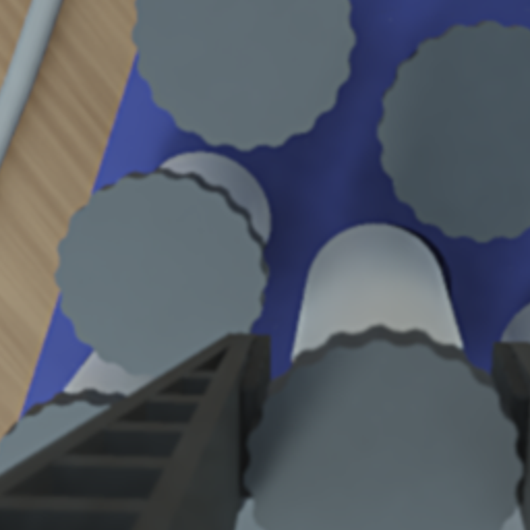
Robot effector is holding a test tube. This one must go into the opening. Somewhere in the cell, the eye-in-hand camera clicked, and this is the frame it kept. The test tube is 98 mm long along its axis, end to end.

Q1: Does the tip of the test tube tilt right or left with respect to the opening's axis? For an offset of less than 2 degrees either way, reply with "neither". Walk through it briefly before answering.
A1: Tip at [375, 291]
50 mm back along its center line: [378, 362]
If it were straight, that would be at [378, 362]
The difference has a component of 0.0 px right
At about 6.49 px/mm, that's 0.0 / 6.49 = 0.0 mm
Its back end leans asin(0.0 / 50) = 0° that way
Answer: neither
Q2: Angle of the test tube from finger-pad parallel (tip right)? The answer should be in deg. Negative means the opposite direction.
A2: 0
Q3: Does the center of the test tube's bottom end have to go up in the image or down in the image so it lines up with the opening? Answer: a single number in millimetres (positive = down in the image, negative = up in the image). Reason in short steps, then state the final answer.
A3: Tip at [375, 291], opening at [386, 290]
Gap along the axis ≈ 10.5 mm
Pushed straight in, it lands at [374, 279]
Its miss has a component of 11.1 px up in the image
Scale that way ≈ 4.88 px/mm
Offset = 11.1 / 4.88 = 2.3 mm
Answer: +2.3
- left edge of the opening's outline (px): [319, 290]
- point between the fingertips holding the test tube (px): [380, 387]
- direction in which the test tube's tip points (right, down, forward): [-0.01, -0.30, 0.95]
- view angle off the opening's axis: 13 degrees
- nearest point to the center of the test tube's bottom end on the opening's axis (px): [387, 302]
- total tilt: 0 degrees
